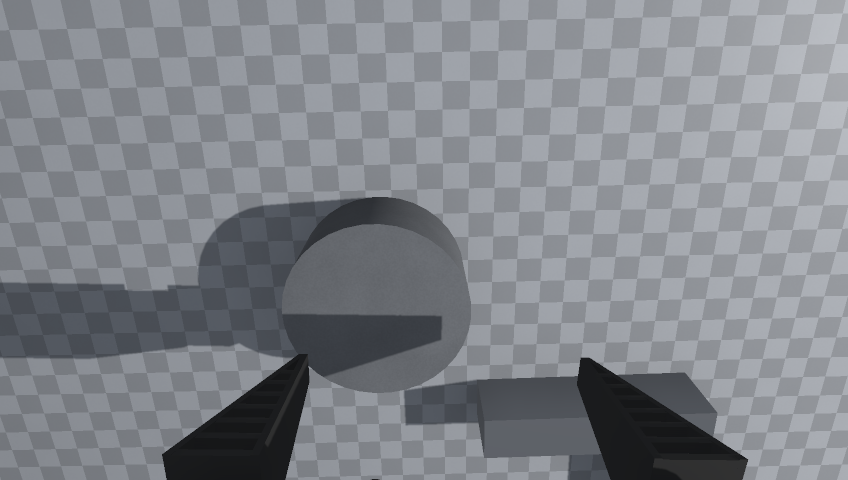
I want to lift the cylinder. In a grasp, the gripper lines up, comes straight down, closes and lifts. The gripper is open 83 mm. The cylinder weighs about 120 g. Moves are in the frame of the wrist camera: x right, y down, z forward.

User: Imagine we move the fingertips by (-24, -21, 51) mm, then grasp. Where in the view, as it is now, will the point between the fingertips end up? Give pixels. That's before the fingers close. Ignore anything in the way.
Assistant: (379, 286)

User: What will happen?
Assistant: It's held firmly, and lifts cleanly.
